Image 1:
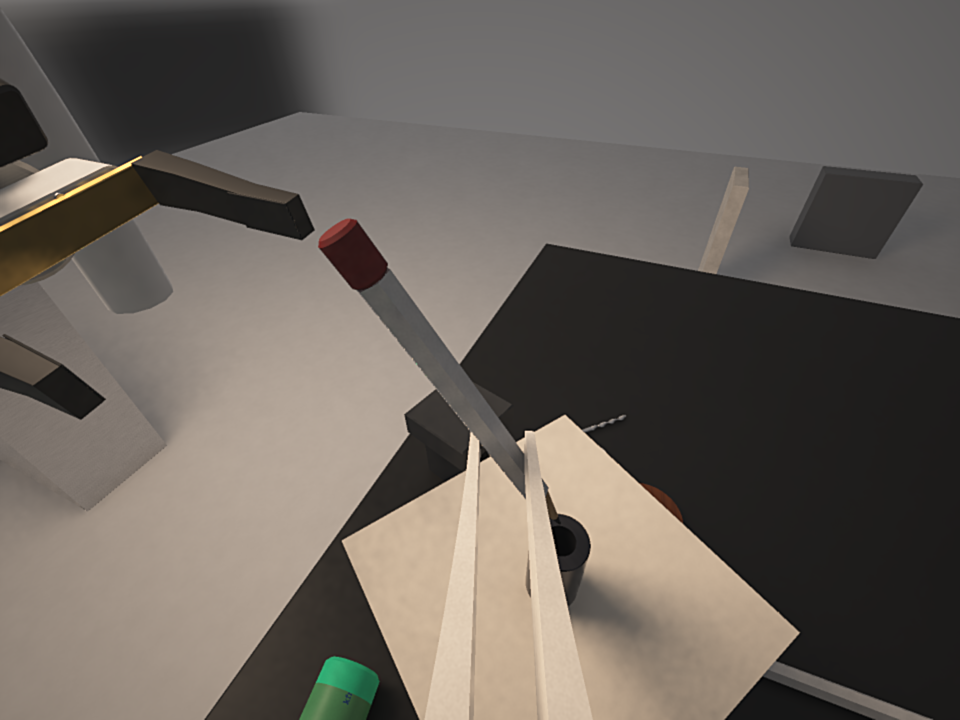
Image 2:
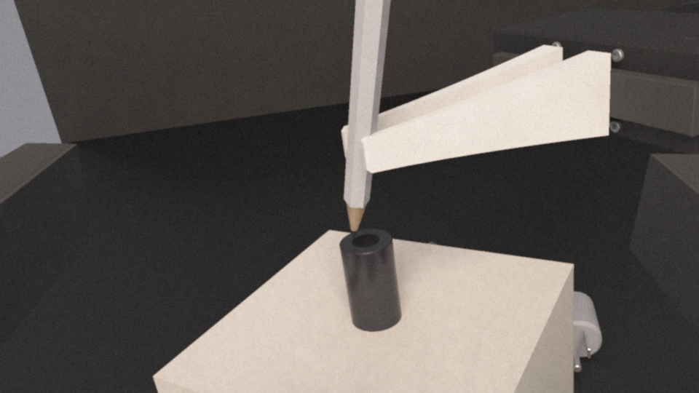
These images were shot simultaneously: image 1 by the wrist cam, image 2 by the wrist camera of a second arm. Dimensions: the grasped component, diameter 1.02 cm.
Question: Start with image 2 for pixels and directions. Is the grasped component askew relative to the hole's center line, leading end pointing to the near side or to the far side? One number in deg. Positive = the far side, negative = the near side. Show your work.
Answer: If it were straight, the grasped component would be seen about 64° from end-on
It's seen about 39° from end-on
Its back end leans 64 - 39 = 25° to the near side, so its leading end points to the far side
Answer: 25
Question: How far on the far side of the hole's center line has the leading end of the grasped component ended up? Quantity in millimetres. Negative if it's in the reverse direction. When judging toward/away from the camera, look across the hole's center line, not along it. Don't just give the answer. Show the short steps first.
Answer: Image 2: leading end at [353, 237], hole at [365, 240]
Image 1: leading end at [559, 523], hole at [560, 540]
Let g be the gap along the axis, d the offset away from image 2's camera, and s the offset to the right in image 2
s ≈ -5.0 mm
In image 2 it looks 2.1 mm out along the axis: 0.89 g + 0.45 d = 2.1
In image 1 it looks -1.6 mm across the axis (right is positive): 1.0 d - 0.07 s = -1.6
Solving: g = 3.3 mm, d = -2.0 mm
Answer: -2.0
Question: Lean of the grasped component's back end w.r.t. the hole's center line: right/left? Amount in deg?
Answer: Right, 9°
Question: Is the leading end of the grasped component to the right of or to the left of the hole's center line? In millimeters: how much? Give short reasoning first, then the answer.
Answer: Leading end at [353, 237], hole at [365, 240]
Gap along the axis ≈ 3.4 mm
Pushed straight in, it lands at [354, 244]
Its miss has a component of 11.5 px left
Scale that way ≈ 2.32 px/mm
Offset = 11.5 / 2.32 = 5.0 mm
Answer: Left, 5.0 mm
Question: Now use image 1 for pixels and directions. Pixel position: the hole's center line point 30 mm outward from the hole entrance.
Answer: [569, 498]
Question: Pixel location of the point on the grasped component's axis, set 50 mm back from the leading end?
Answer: [504, 451]
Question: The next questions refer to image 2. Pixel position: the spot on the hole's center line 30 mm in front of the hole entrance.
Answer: [356, 176]
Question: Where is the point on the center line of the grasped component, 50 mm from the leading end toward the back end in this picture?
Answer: [360, 151]
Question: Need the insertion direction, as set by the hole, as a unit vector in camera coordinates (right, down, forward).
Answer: [0.14, 0.91, 0.38]
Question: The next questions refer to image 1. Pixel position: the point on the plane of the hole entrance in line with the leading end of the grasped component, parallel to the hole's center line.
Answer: [558, 527]
